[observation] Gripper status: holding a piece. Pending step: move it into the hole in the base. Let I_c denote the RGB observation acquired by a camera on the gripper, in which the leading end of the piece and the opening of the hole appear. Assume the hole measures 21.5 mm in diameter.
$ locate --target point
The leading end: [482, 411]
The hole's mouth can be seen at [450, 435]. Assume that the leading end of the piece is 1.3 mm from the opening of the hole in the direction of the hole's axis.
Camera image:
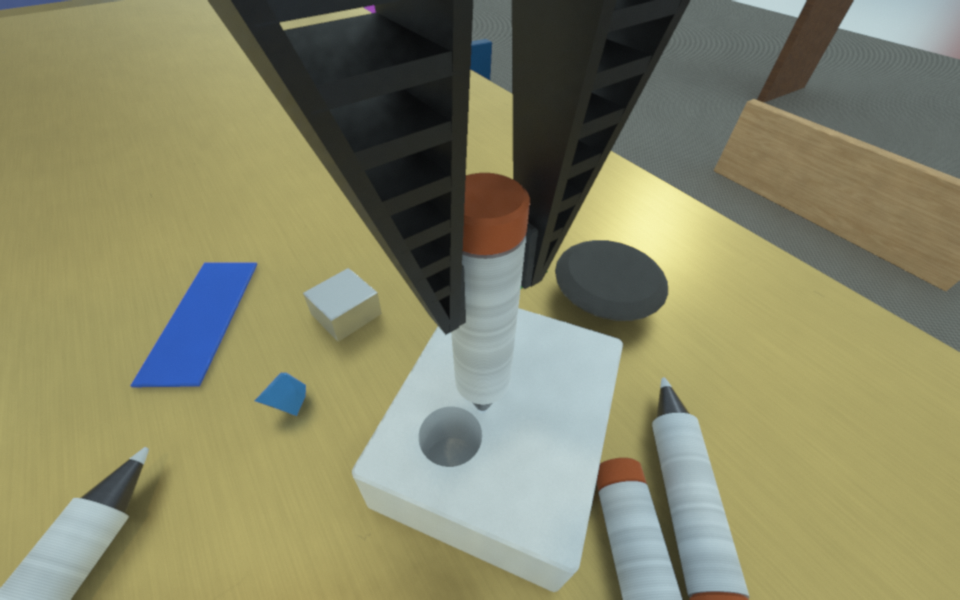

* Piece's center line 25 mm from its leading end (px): [482, 372]
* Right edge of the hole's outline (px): [482, 435]
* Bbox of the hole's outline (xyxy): [418, 406, 482, 467]
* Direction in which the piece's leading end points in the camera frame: [0.00, 0.67, 0.75]
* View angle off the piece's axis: 27°
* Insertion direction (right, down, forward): [-0.04, 0.68, 0.73]
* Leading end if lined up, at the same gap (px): [450, 433]
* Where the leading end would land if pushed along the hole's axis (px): [482, 413]
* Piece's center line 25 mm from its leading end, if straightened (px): [485, 371]
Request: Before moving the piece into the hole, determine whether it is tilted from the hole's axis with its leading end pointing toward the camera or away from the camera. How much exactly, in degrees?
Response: 1° away
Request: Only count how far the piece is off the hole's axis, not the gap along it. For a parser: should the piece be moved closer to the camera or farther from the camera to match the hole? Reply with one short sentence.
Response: It should be moved closer to the camera.
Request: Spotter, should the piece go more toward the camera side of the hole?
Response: Yes
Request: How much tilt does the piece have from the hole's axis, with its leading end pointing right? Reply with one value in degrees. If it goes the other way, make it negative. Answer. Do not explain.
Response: 2
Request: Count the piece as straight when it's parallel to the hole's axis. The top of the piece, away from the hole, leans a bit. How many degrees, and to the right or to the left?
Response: 2° to the left
